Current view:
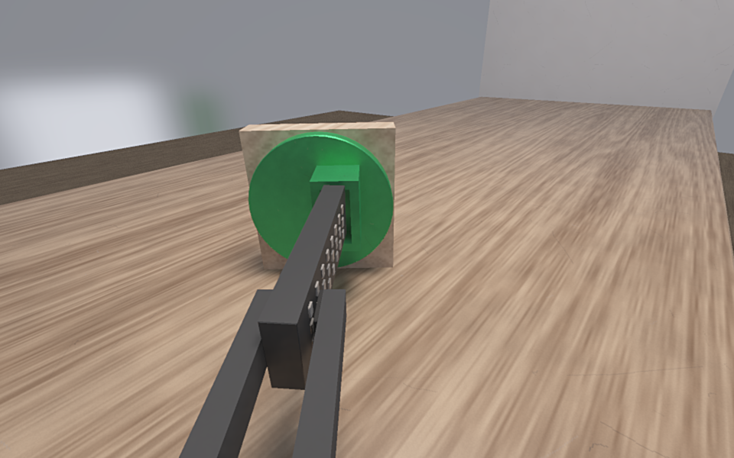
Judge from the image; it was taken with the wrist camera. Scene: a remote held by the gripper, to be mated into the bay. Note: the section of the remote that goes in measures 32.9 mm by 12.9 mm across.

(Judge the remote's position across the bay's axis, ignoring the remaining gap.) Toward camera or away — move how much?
7 mm away from the camera.
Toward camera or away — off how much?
7 mm toward the camera.
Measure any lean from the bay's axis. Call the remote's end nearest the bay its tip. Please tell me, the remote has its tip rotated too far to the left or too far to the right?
Too far to the right.
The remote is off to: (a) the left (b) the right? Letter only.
a
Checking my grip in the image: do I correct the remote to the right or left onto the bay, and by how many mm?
Right, 2 mm
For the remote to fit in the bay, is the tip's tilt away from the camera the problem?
No
